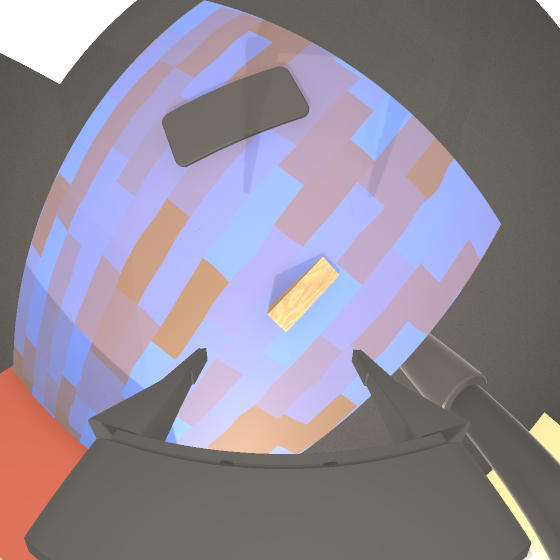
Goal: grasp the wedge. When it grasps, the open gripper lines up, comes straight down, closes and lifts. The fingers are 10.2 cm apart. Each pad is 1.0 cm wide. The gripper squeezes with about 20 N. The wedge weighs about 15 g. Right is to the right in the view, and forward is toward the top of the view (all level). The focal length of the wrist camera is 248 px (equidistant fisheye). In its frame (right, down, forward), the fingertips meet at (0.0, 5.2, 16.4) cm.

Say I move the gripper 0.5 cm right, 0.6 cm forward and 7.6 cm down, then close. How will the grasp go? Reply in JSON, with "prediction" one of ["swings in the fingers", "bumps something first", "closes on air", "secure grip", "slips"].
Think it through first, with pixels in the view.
Open fingertips: (232, 311) and (336, 312)
Their height above the table: 1.1 cm
Way in: clear.
The fingers overlap it by 1.3 cm from their tips.
Width at the pads: 3.6 cm
Once gripped, the pads press on it about 15° from head-on.
Weight: about 15 g
Center of mass: (297, 299), 1.8 cm horizontally from the middle of where it's gripped
The pads can hold that.
Answer: {"prediction": "secure grip"}
